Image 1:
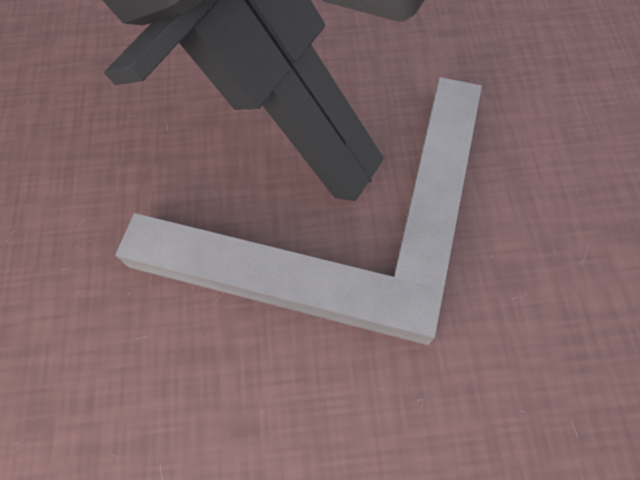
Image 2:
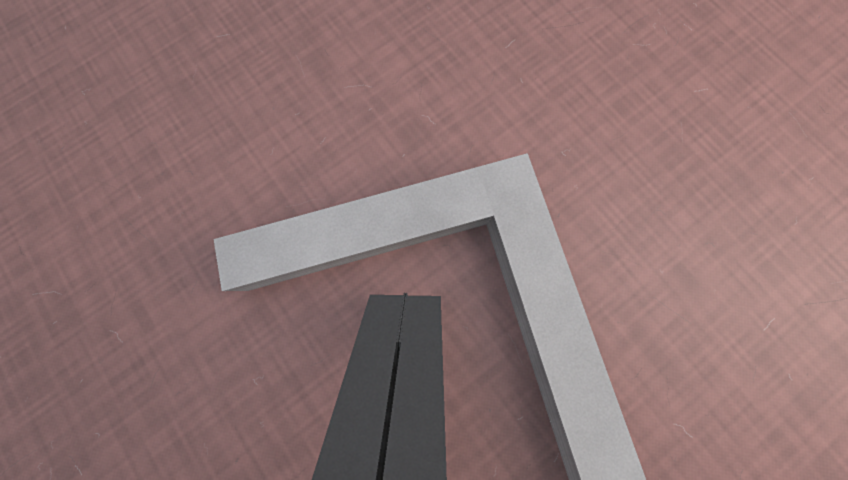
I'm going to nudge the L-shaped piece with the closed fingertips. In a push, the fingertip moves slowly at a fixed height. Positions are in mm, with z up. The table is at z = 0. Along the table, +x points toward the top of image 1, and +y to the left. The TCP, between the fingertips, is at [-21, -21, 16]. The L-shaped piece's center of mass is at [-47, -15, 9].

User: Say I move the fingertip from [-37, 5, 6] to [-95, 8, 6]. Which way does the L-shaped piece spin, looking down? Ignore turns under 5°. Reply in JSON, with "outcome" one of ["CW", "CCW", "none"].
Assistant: {"outcome": "CCW"}
